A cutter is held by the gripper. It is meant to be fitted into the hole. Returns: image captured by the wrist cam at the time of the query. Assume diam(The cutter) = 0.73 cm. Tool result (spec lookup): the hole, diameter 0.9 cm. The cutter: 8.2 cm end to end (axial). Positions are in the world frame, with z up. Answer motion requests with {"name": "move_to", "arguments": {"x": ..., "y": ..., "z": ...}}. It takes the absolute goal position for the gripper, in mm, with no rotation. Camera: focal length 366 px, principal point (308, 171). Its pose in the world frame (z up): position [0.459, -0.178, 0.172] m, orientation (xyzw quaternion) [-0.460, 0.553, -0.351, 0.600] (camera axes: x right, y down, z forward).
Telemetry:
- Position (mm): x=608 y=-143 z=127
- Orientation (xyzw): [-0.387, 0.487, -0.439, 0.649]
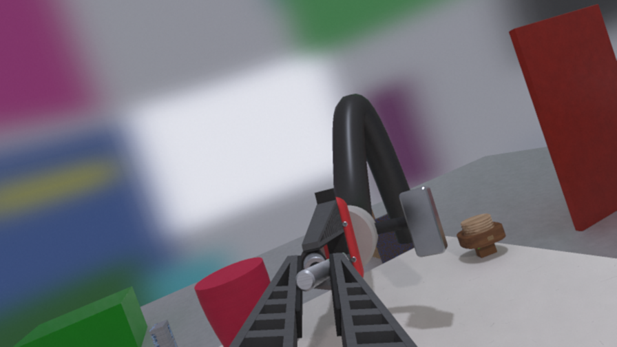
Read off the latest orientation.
[-0.387, 0.487, -0.439, 0.649]

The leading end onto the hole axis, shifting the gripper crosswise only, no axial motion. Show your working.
Now at x=608 y=-143 z=127
Move by x=-4 y=16 z=-3
x: 608 - 4 = 604
y: -143 + 16 = -127
z: 127 - 3 = 124
=> {"name": "move_to", "arguments": {"x": 604, "y": -127, "z": 124}}
